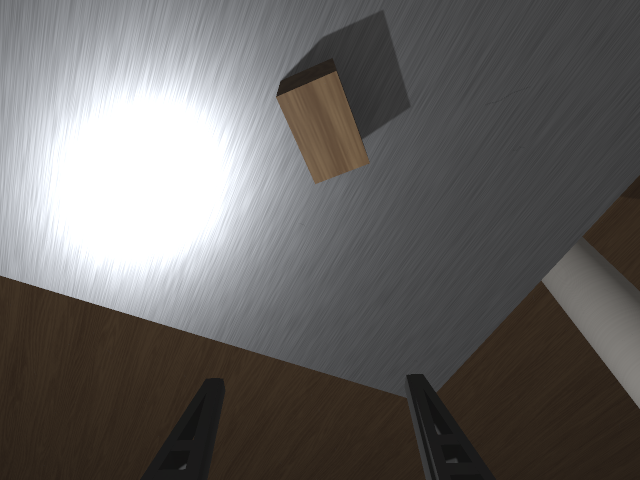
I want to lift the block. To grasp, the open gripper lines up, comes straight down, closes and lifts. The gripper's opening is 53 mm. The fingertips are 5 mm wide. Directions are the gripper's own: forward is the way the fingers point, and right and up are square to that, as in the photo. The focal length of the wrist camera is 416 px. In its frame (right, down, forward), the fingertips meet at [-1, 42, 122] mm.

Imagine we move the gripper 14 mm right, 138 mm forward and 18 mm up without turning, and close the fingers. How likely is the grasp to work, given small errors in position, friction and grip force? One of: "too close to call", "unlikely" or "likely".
too close to call
